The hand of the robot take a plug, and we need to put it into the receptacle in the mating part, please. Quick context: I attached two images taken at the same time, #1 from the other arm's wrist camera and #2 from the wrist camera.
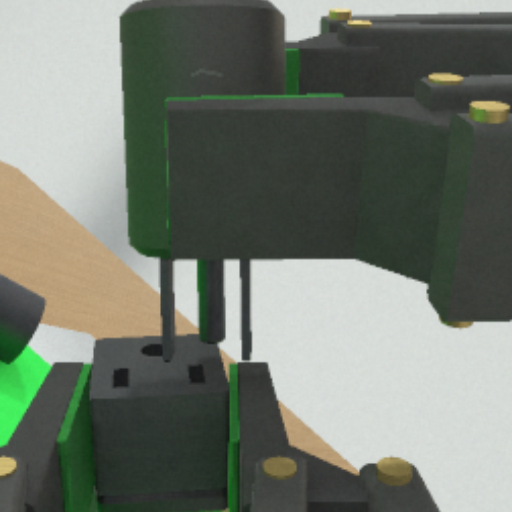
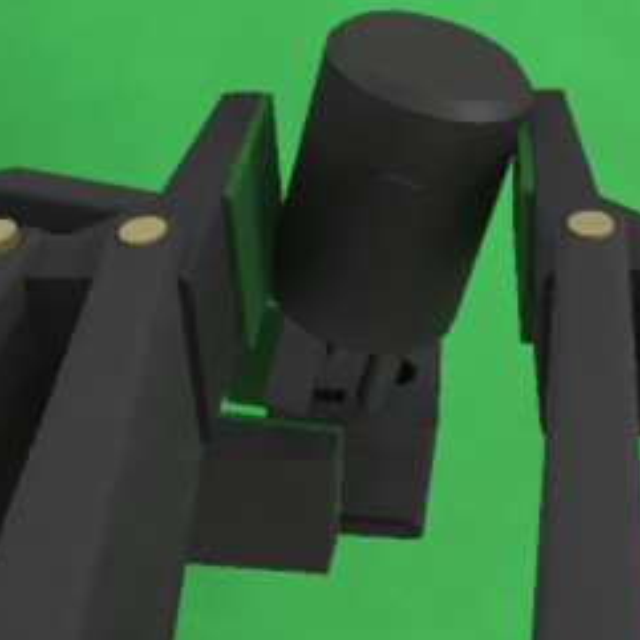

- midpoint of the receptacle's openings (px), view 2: (359, 367)
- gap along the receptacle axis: 3.7 mm
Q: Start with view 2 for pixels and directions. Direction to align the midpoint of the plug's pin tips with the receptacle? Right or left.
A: right
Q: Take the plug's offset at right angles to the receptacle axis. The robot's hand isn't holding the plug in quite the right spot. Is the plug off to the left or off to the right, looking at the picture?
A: It's off to the left.
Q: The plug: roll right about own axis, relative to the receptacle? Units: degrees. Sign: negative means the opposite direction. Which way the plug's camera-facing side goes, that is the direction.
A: -9
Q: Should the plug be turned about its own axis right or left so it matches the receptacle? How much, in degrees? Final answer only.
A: right, 9°
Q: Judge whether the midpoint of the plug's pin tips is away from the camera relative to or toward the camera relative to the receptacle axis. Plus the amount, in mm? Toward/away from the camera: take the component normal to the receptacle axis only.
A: toward, 8.7 mm
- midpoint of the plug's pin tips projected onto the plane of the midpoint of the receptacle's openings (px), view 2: (330, 408)
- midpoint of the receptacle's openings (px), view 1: (157, 363)
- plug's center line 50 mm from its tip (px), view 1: (202, 44)
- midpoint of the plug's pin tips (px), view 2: (332, 388)
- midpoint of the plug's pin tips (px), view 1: (210, 349)
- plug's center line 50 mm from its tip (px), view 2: (422, 92)
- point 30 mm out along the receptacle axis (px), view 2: (375, 202)
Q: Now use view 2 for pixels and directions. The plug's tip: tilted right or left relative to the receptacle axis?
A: left
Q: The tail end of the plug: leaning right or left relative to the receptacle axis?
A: right
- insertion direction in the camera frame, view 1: [0.00, 0.94, 0.34]
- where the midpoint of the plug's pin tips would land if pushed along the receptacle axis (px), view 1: (210, 368)
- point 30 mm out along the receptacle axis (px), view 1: (151, 195)
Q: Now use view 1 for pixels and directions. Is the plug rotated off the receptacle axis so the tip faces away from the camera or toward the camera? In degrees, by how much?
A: toward, 9°
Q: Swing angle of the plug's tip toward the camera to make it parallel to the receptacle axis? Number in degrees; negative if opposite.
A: -9
